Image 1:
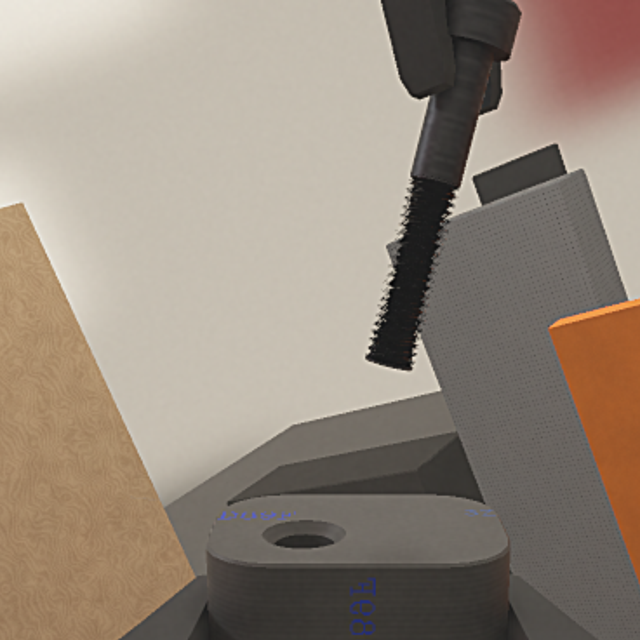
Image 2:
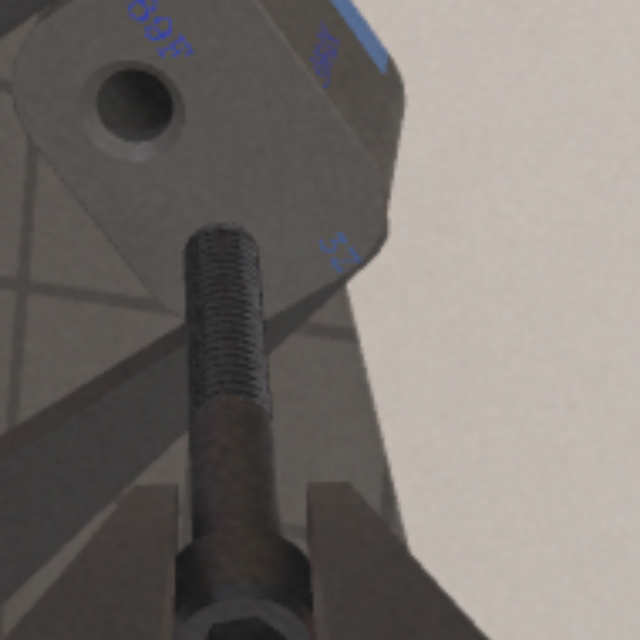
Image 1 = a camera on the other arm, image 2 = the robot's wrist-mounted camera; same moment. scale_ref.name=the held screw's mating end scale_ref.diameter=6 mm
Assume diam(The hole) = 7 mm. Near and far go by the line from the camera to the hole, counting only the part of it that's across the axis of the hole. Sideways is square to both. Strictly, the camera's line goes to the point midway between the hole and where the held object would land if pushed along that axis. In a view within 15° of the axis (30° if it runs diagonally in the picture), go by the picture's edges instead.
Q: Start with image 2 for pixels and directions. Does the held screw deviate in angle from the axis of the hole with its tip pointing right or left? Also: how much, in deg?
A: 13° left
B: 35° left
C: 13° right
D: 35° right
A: A

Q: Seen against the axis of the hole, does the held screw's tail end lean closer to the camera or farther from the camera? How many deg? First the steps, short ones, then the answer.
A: Tip at x=221, y=251
30 mm back along its center line: x=235, y=517
If it were straight, that would be at x=150, y=452
The difference has a component of 33.3 px farther from the camera
At about 13.1 px/mm, that's 33.3 / 13.1 = 2.5 mm
Its tail end leans asin(2.5 / 30) = 5° that way, so its tip points closer to the camera
Answer: Farther, 5°

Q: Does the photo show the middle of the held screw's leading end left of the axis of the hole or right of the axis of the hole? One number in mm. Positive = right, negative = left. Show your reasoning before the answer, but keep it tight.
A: Tip at x=221, y=251, hole at x=131, y=111
Gap along the axis ≈ 18.4 mm
Pushed straight in, it lands at x=252, y=161
Its miss has a component of 130.7 px right
Scale that way ≈ 11.4 px/mm
Offset = 130.7 / 11.4 = 11.5 mm
Answer: +11.5
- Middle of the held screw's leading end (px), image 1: x=388, y=364
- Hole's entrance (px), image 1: x=304, y=533
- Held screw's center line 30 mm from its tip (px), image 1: x=455, y=102
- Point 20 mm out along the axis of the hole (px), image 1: x=301, y=359
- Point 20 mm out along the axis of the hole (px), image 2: x=81, y=203
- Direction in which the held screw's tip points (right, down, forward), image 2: [-0.04, -0.54, 0.84]
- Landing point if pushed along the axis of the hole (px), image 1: x=387, y=516
